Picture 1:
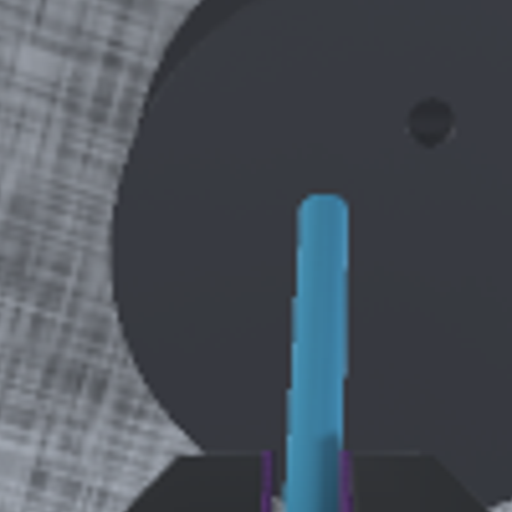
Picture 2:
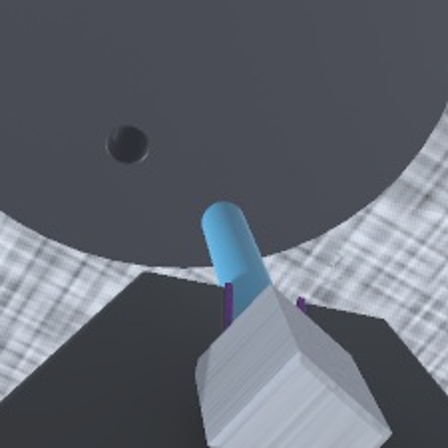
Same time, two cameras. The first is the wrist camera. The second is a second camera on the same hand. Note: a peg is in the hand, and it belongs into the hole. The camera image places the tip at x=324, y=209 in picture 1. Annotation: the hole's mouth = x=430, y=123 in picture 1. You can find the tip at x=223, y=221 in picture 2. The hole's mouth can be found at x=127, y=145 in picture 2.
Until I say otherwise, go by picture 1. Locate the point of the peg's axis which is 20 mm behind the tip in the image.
x=318, y=360
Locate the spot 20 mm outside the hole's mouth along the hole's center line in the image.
x=446, y=189
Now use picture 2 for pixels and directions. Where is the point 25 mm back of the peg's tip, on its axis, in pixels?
x=244, y=282
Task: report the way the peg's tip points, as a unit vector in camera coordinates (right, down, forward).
[-0.10, -0.30, 0.95]
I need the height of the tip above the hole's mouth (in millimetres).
17
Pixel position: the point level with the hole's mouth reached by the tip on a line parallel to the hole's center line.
x=227, y=144
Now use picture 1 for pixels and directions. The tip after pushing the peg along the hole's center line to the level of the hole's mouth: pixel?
x=322, y=150
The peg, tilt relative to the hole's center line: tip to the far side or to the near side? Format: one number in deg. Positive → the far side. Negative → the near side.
-19
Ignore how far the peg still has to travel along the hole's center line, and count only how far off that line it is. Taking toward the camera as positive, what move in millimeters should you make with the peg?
1 mm
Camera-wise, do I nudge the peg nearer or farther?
nearer
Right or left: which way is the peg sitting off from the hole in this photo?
left
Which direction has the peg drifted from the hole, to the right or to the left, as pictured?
It has drifted to the left.
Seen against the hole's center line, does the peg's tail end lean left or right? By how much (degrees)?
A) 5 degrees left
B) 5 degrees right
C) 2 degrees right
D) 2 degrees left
A
